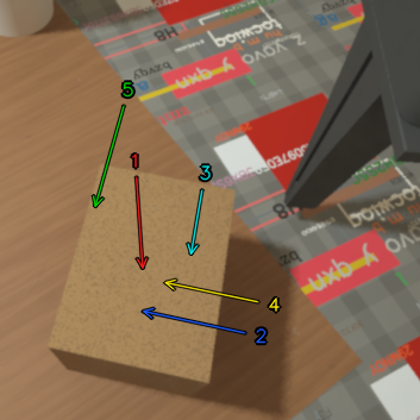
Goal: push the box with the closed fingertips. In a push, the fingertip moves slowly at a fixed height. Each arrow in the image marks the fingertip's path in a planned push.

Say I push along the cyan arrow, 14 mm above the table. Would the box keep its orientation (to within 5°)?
No
